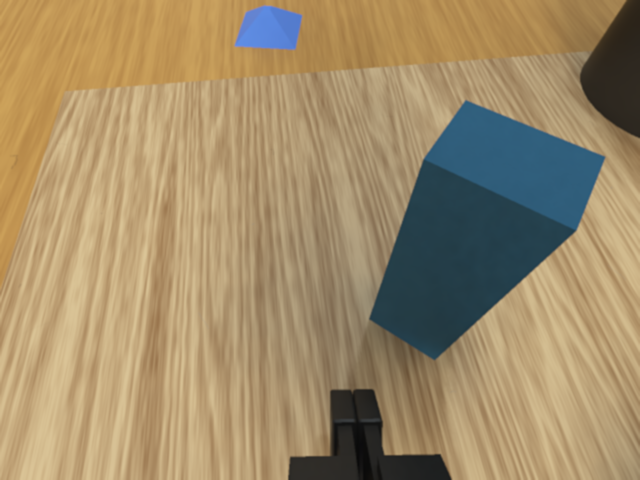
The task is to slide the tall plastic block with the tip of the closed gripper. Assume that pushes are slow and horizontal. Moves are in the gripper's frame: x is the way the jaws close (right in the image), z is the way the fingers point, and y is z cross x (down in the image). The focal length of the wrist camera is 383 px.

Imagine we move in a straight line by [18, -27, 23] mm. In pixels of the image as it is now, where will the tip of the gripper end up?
[398, 312]

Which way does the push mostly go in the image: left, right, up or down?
up

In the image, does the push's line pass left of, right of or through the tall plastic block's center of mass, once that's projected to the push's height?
Left of it

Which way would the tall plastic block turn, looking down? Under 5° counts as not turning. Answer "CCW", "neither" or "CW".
CW

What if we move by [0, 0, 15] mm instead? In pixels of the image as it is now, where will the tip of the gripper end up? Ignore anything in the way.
[347, 397]

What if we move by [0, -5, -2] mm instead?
[352, 415]

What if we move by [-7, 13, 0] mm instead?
[327, 466]

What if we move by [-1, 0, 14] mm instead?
[343, 398]
